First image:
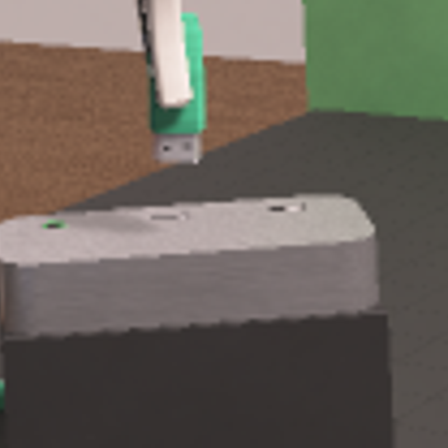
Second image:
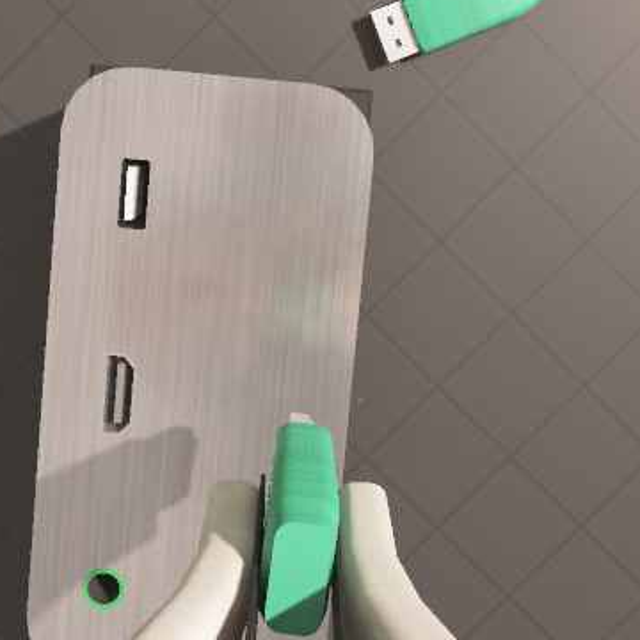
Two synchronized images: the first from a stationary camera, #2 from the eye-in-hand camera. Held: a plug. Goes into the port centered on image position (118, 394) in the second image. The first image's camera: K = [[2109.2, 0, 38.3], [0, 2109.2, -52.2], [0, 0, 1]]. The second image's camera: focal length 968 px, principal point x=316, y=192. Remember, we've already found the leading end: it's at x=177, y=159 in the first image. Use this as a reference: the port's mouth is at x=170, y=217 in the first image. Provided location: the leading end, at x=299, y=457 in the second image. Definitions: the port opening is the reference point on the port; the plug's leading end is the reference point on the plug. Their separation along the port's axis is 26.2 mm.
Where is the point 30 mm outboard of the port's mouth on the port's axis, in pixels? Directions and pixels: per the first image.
x=164, y=124

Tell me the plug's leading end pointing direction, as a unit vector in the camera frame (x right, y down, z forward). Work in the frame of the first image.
[0.02, 0.99, 0.12]

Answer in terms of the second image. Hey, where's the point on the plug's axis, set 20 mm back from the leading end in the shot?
x=298, y=503

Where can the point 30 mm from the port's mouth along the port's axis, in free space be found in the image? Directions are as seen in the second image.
x=82, y=452

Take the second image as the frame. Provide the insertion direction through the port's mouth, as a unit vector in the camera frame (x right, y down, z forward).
[-0.02, -0.08, 1.00]

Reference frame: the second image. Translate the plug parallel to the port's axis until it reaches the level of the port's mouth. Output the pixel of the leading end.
x=298, y=406

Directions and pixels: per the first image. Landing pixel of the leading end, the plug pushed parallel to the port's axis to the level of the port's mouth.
x=182, y=244

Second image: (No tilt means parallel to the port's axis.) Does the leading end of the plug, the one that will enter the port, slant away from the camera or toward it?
away

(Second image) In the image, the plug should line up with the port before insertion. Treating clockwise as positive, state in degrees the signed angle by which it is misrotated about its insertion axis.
+2°

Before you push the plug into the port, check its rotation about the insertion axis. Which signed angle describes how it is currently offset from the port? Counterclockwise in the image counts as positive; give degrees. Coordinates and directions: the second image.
-2°

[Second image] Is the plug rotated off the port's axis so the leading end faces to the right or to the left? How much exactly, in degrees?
Right, 1°

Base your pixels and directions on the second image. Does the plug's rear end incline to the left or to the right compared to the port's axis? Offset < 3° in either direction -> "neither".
neither
